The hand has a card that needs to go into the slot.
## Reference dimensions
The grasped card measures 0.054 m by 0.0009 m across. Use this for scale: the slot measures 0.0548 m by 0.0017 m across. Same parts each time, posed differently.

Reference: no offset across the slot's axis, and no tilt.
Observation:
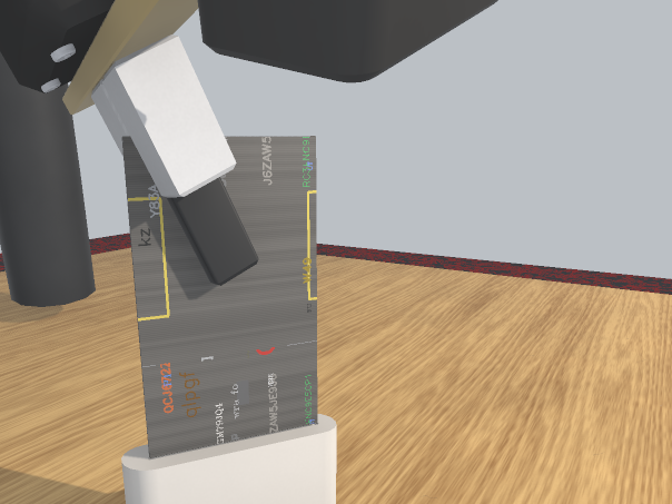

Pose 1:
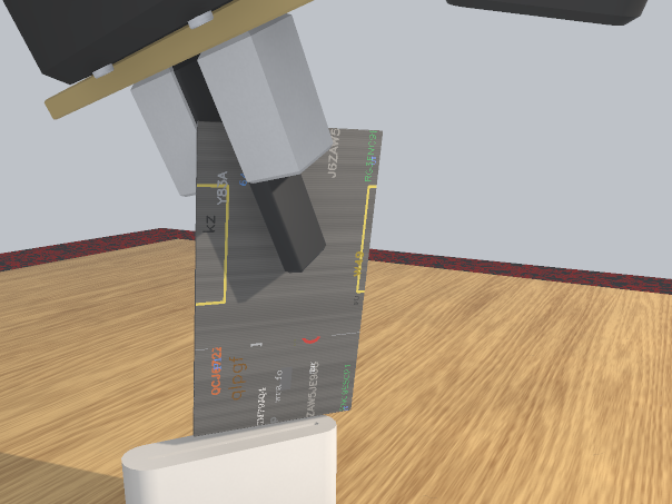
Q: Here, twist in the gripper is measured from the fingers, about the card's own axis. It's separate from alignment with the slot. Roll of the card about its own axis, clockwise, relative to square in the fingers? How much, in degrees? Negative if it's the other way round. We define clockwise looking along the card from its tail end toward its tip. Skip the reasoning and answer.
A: 24

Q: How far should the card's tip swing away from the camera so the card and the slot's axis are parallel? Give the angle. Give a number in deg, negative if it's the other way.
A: -5

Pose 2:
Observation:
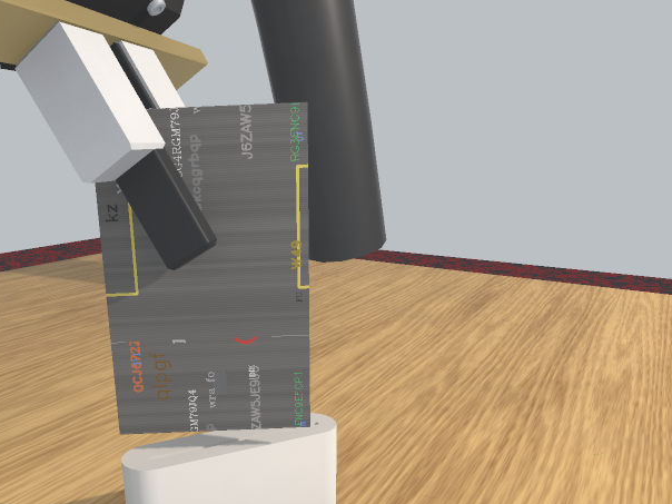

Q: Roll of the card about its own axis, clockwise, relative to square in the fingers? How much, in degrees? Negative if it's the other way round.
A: -22

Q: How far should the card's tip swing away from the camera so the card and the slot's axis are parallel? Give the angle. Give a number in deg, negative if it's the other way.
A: 0

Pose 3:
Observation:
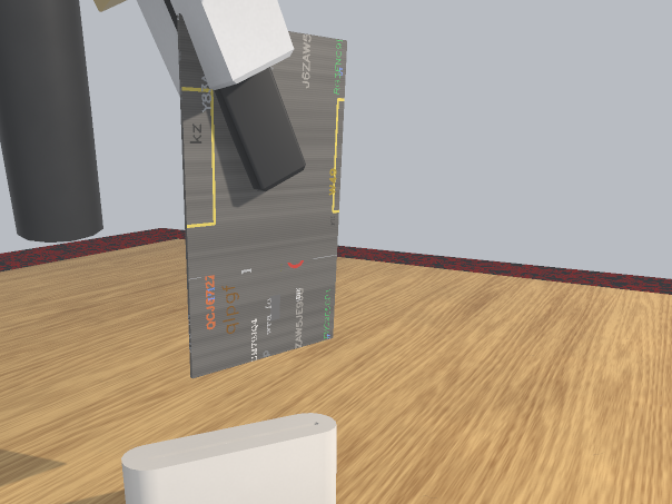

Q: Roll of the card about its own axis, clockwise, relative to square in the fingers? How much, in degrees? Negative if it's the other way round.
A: -15

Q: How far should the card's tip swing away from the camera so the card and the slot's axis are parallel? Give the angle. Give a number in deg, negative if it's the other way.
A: -4

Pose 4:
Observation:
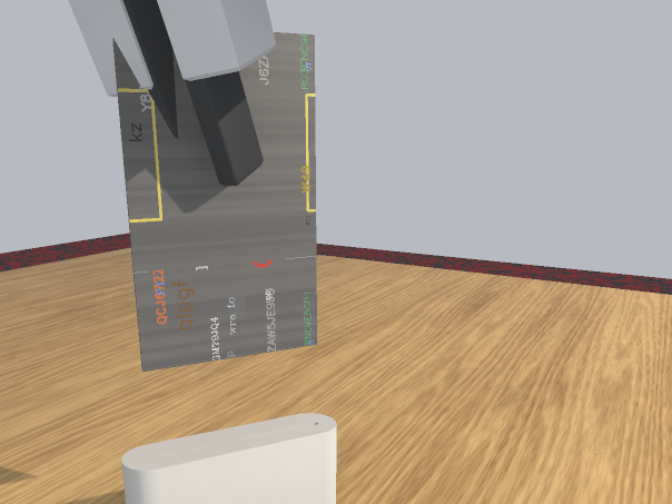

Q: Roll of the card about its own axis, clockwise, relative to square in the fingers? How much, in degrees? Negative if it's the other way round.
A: 30

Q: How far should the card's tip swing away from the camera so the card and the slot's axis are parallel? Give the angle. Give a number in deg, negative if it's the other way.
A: 0
